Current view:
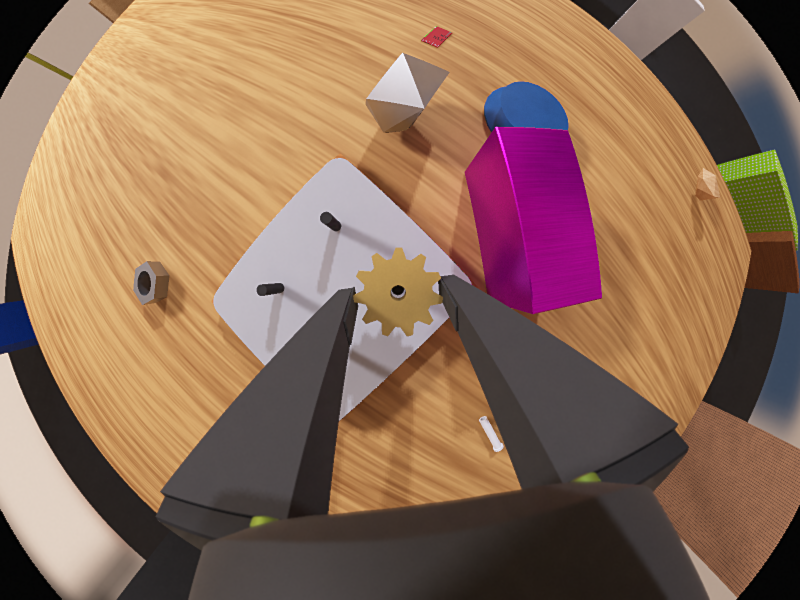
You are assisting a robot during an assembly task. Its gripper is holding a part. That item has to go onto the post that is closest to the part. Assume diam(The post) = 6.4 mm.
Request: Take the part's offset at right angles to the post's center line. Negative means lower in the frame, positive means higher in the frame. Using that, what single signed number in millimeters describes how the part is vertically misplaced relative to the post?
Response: -0.8 mm
